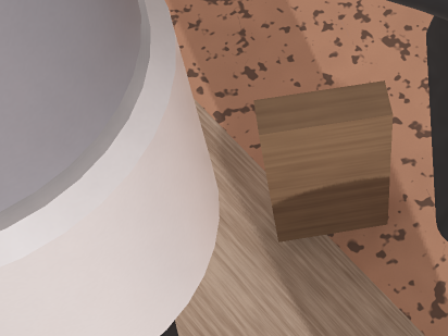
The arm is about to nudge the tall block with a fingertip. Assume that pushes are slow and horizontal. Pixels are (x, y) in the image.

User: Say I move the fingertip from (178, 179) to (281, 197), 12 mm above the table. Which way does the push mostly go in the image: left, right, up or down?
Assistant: right

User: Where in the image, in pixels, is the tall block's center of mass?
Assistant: (327, 168)

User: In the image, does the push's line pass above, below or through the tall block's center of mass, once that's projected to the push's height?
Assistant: Through it

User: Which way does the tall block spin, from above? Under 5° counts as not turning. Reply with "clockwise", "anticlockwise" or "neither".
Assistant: neither
